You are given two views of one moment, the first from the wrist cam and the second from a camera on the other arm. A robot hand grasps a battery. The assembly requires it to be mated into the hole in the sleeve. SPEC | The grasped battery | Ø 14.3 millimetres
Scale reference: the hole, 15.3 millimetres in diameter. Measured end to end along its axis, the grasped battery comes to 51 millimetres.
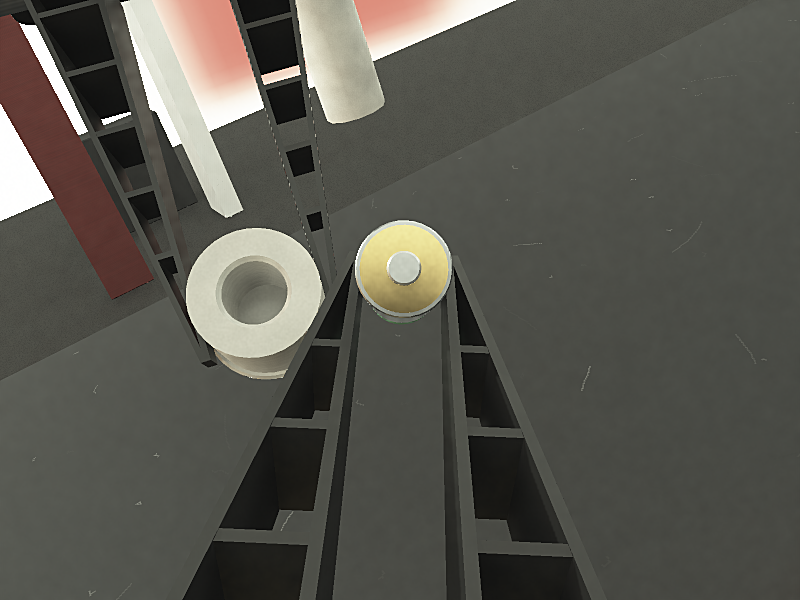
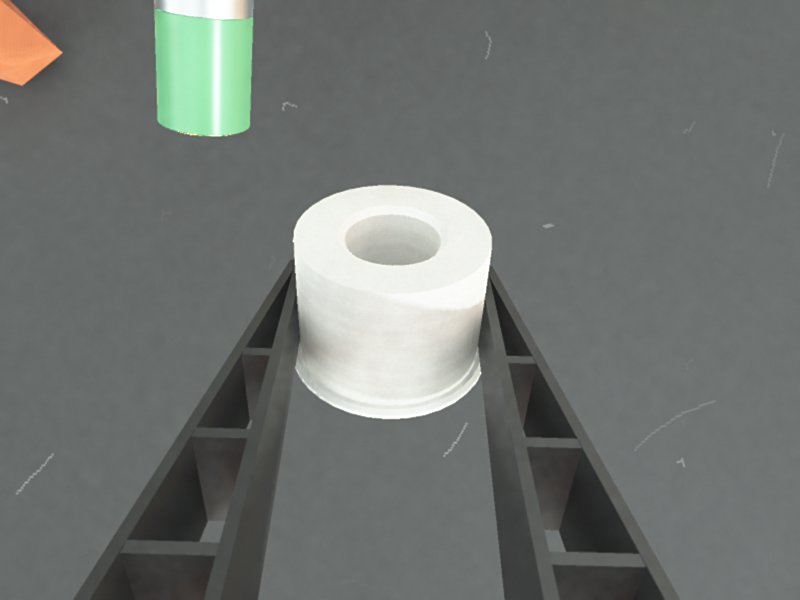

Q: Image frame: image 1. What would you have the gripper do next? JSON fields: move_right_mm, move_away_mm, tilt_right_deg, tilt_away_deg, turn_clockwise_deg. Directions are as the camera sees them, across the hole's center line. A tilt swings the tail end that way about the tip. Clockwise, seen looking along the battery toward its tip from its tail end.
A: {"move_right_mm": -31.6, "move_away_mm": 11.8, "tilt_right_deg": 5, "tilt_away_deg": 11, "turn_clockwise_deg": 0}
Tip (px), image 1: (401, 291)
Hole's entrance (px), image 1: (253, 291)
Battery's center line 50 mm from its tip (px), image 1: (403, 268)
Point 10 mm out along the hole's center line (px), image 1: (245, 279)
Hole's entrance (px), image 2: (393, 233)
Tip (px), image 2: (204, 124)
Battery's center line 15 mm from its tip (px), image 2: (204, 26)
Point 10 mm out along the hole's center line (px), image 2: (395, 176)
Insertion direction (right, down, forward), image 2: [-0.04, 0.79, 0.61]
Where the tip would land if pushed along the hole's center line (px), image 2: (212, 185)
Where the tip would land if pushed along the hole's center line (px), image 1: (399, 303)
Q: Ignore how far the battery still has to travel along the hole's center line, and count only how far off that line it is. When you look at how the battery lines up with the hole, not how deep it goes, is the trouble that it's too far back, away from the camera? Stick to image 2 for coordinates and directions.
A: Yes
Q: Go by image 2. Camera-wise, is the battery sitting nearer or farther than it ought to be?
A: farther
